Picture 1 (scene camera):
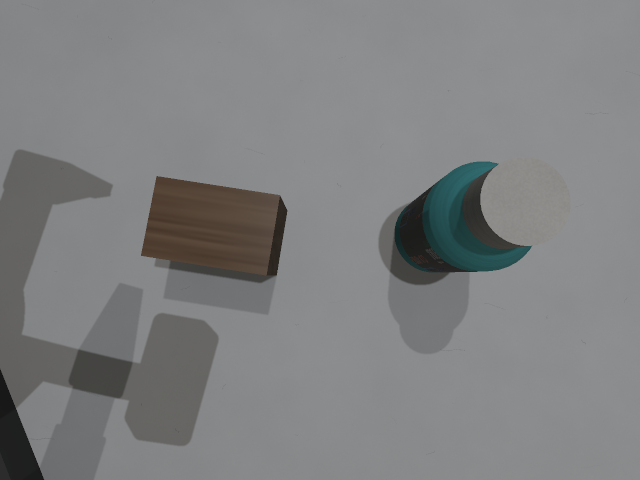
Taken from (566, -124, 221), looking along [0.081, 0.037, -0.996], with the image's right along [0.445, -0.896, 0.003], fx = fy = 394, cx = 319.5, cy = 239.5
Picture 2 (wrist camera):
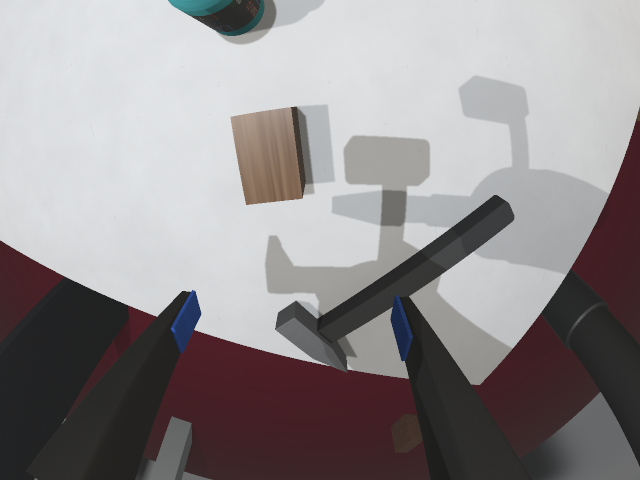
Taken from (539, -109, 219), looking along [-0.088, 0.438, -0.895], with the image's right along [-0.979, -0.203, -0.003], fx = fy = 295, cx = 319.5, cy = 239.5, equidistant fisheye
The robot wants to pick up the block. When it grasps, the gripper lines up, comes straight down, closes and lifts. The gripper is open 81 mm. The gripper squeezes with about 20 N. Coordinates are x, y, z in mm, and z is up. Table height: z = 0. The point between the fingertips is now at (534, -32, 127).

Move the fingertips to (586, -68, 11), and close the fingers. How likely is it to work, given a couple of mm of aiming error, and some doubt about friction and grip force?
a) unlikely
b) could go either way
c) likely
b
